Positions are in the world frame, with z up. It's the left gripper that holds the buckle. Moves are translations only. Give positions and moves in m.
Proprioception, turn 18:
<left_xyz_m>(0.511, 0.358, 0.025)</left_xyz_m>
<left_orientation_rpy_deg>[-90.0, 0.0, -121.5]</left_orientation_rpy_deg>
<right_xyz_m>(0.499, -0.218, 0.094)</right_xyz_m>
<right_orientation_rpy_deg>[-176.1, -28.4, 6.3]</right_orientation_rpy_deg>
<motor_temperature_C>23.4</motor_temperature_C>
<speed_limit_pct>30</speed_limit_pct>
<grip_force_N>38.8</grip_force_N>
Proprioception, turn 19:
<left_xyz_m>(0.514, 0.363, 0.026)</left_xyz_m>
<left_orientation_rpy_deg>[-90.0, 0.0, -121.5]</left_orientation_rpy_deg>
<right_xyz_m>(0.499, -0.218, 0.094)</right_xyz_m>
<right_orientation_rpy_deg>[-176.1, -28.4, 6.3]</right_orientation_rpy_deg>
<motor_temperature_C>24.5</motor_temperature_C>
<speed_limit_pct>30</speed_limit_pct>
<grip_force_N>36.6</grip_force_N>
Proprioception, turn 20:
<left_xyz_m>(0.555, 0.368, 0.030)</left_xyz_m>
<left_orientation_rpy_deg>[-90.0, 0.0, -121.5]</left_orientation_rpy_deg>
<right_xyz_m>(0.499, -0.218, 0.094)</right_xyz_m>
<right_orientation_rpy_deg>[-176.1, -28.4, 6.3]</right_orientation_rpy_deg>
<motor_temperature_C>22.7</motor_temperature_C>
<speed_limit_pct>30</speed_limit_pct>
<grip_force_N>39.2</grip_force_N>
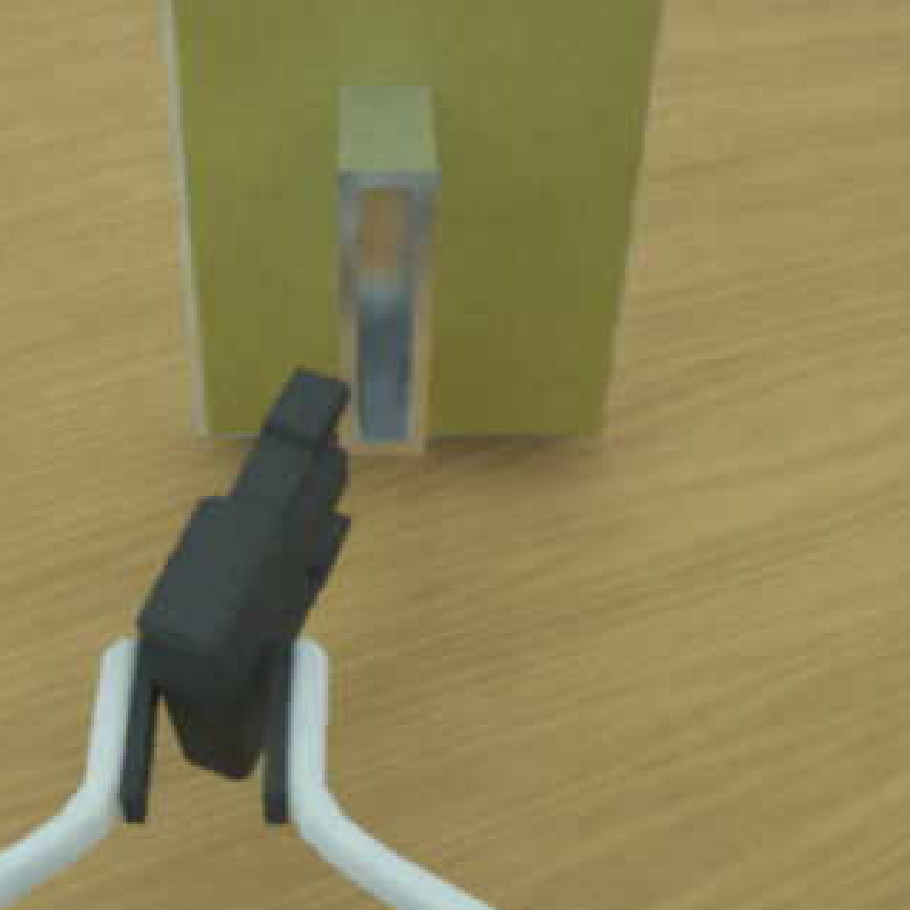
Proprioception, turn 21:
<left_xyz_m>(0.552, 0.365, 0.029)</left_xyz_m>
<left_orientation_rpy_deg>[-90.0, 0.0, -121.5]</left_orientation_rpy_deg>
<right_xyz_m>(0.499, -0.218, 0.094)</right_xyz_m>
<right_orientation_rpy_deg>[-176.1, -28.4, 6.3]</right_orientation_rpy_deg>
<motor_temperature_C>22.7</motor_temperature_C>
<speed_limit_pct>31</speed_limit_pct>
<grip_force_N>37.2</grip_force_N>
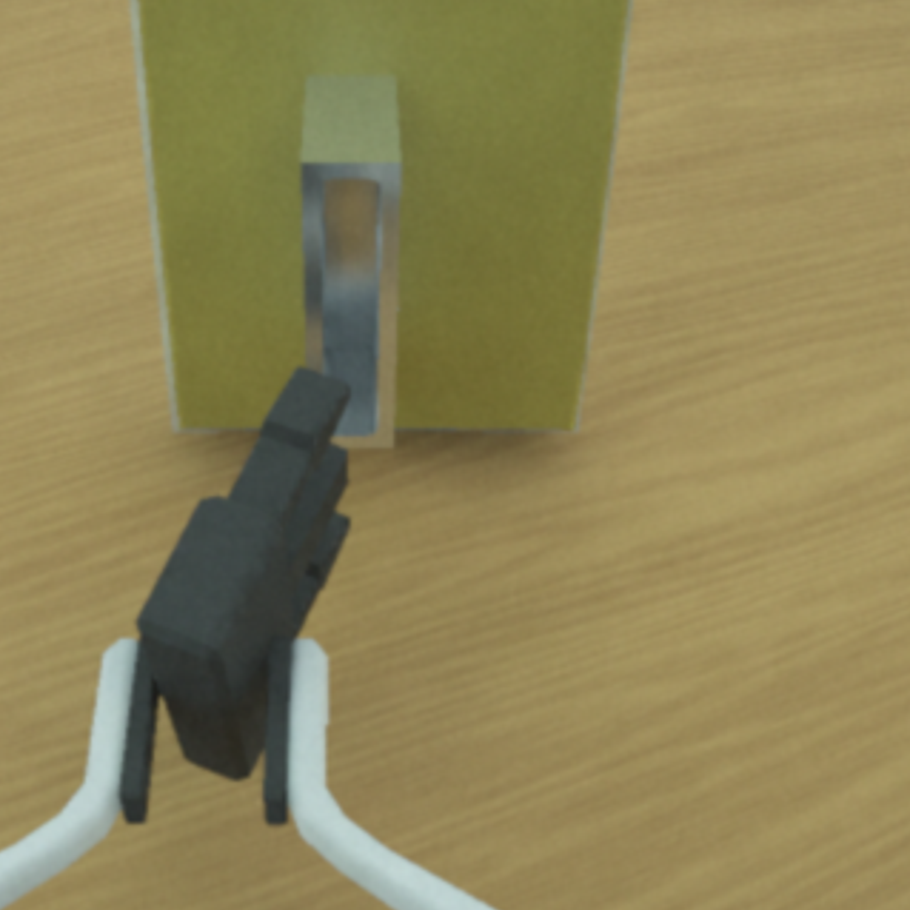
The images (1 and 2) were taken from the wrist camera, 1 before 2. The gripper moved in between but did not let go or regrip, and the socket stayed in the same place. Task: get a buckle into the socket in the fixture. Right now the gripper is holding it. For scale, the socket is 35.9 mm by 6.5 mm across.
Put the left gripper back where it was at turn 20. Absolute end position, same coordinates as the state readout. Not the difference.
(0.555, 0.368, 0.030)
